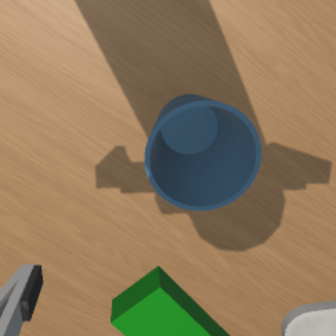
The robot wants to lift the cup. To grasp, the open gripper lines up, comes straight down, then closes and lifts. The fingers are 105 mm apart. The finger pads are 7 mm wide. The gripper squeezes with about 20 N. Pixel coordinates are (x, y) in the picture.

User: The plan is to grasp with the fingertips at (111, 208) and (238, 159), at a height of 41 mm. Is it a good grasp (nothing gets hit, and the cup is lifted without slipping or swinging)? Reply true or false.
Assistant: false
